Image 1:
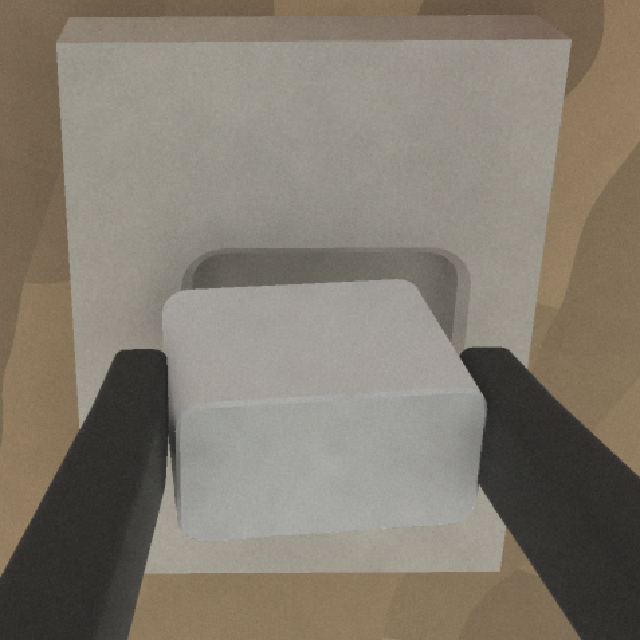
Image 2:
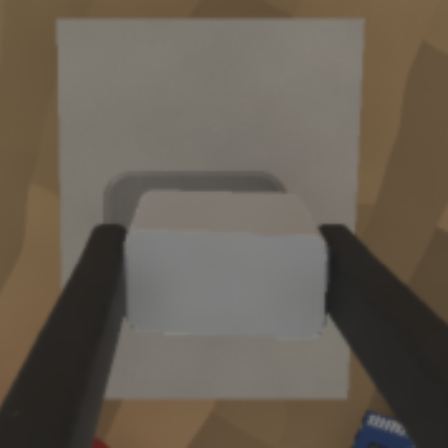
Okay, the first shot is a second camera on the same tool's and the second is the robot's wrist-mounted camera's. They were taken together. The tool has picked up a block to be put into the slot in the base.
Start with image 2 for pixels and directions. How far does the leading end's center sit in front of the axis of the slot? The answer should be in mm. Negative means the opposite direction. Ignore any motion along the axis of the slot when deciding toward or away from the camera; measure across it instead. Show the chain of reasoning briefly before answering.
Image 2: leading end at (220, 234), slot at (194, 224)
Image 1: leading end at (290, 344), slot at (324, 324)
Let g be the gap along the axis, d the offset away from image 2's camera, and s the offset to the right in image 2
s ≈ 6.7 mm
In image 2 it looks 4.2 mm out along the axis: 0.33 g + 0.94 d - 0.05 s = 4.2
In image 1 it looks 2.2 mm out along the axis: 0.53 g - 0.85 d + 0.04 s = 2.2
Solving: g = 7.3 mm, d = 2.3 mm
So: -2.3
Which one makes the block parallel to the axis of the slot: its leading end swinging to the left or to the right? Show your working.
Leading end at (220, 234)
30 mm back along its center line: (223, 276)
If it were straight, that would be at (235, 276)
The difference has a component of 10.8 px to the left
At about 4.13 px/mm, that's 10.8 / 4.13 = 2.6 mm
Its back end leans asin(2.6 / 30) = 5° that way, so its leading end points to the right
So: Left
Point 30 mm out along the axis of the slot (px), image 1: (346, 420)
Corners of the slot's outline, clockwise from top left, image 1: (191, 258), (463, 256), (449, 388), (192, 389)
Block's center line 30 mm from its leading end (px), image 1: (324, 446)
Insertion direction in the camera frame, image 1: [0.00, -0.36, 0.93]
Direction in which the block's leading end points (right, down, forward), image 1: [-0.09, -0.36, 0.93]
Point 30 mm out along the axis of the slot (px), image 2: (203, 263)
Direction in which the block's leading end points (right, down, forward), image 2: [0.09, -0.13, 0.99]
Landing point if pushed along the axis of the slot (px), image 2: (218, 226)
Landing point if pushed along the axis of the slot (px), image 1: (287, 323)
